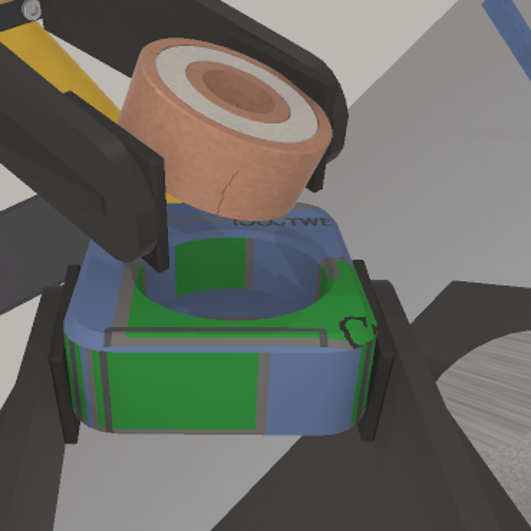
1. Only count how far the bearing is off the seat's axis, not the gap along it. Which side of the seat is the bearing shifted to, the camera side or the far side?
The far side, 3.7 mm.

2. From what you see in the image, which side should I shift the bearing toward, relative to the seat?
The right

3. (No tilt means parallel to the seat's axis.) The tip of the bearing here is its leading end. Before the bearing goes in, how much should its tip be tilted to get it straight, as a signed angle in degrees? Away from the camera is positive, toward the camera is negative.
-10°

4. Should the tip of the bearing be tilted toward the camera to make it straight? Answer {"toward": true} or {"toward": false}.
{"toward": true}

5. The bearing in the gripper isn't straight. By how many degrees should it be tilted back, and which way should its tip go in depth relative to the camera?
10°, tip toward the camera

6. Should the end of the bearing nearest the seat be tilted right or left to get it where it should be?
right

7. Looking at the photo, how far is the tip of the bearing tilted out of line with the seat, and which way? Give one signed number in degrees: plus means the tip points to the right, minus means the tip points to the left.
-22°

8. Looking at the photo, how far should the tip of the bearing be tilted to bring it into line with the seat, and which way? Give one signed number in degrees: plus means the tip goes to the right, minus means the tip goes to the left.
22°
